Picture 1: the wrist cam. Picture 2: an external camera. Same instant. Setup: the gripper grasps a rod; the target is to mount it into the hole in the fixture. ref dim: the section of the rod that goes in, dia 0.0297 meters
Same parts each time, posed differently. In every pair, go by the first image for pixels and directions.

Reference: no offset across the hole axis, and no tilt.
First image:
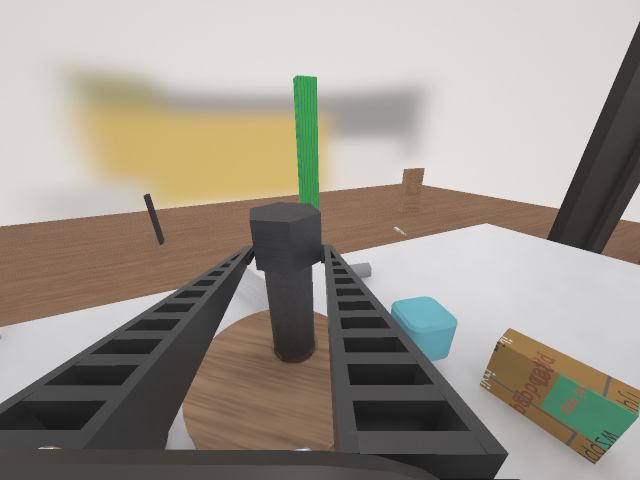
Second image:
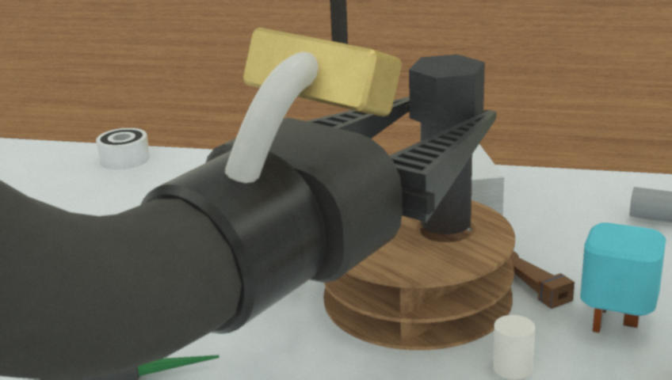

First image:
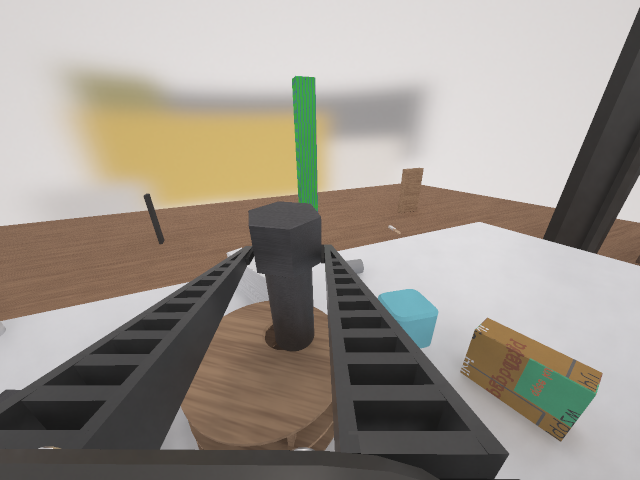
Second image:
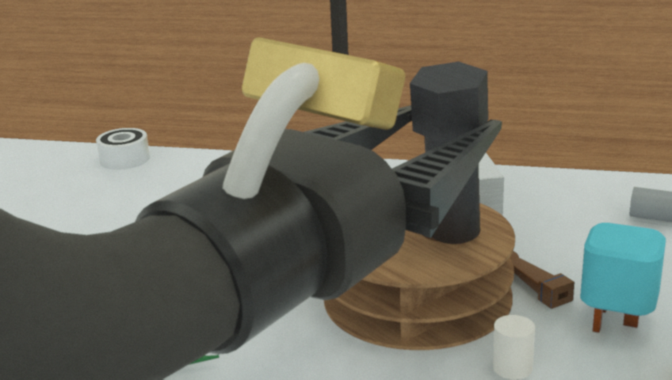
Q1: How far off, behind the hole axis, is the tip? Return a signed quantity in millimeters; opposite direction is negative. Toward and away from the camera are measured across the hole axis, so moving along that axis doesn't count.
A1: -5.8

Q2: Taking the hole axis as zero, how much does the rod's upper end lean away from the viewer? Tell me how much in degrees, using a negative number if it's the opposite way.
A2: -5

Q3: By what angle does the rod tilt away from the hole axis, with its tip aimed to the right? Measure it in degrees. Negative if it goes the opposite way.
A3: 1

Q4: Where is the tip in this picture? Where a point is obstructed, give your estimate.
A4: [294, 334]

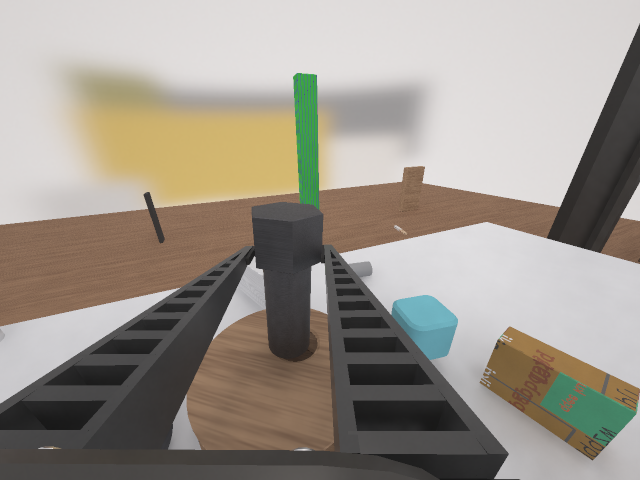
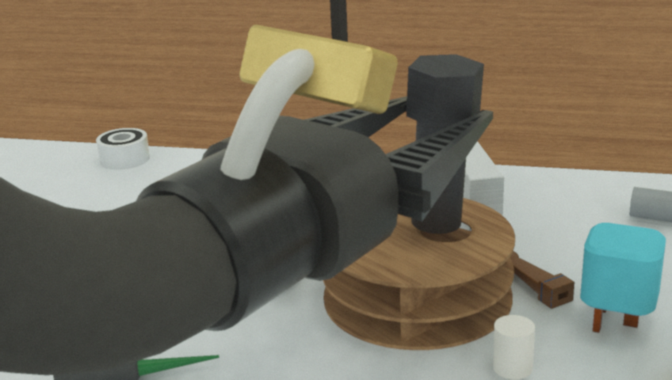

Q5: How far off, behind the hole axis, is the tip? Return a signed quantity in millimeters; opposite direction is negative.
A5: -1.9

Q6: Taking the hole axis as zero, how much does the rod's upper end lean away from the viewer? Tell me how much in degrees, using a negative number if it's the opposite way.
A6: 1

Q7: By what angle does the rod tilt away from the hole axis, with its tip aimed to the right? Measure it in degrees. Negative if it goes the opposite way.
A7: -3

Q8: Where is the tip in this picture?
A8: [289, 341]

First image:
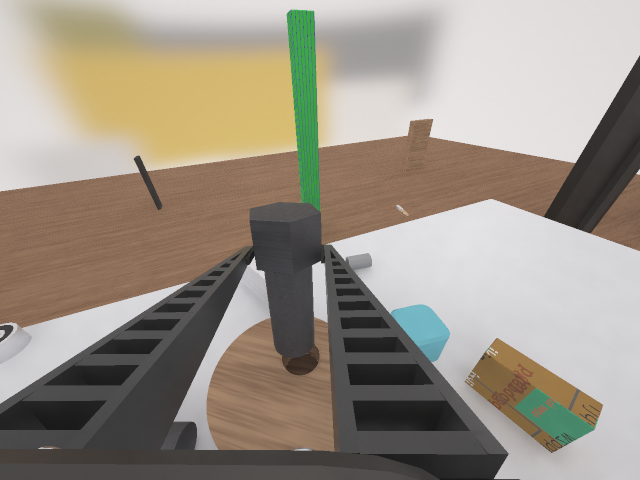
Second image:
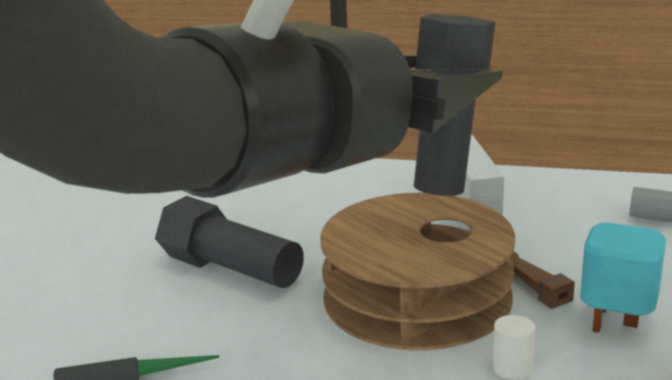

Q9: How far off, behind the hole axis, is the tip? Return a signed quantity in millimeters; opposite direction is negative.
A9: -4.1

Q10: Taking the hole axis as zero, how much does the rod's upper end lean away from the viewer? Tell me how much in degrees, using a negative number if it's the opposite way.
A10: 10

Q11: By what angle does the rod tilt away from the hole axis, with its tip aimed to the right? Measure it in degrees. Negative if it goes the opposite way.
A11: -3

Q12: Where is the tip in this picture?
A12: [294, 340]
